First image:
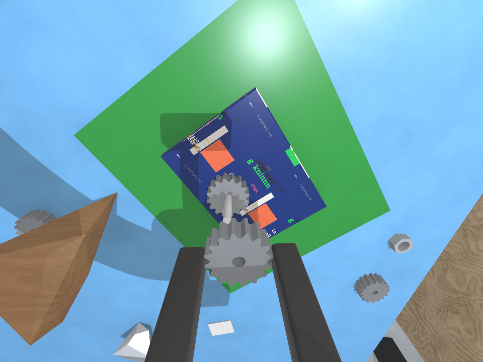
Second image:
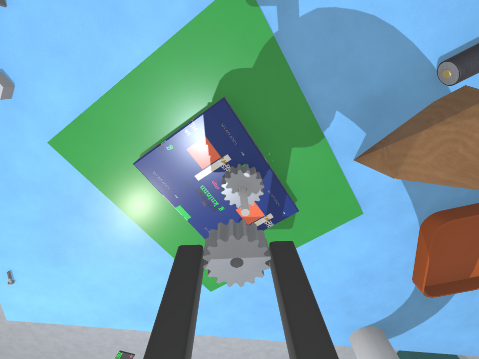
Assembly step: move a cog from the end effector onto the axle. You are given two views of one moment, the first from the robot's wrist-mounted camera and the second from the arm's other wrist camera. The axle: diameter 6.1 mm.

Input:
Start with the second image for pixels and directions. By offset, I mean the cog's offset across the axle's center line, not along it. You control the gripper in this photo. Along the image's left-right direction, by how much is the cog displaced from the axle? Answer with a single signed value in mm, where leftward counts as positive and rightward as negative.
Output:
+7.2 mm
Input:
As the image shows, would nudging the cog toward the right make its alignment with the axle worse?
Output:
No
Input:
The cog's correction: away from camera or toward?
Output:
Toward the camera.
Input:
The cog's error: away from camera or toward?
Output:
Away from the camera.
